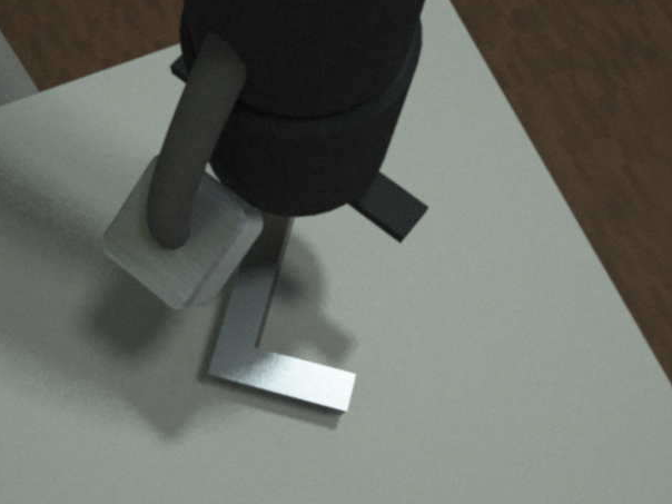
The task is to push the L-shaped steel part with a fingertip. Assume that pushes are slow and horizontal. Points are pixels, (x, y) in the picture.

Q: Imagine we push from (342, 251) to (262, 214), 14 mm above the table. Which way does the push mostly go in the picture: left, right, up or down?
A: left

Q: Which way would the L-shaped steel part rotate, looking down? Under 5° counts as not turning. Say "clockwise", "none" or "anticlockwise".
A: anticlockwise
